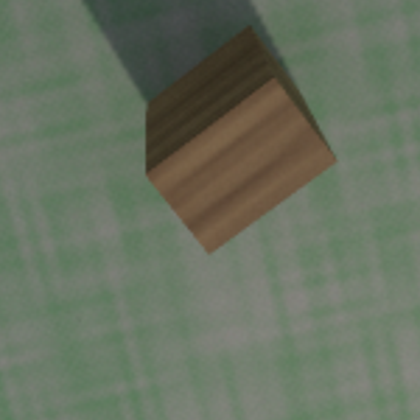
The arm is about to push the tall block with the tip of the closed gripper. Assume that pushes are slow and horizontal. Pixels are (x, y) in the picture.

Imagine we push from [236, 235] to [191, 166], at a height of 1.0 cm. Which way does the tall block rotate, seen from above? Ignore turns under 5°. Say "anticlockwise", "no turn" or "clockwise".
clockwise
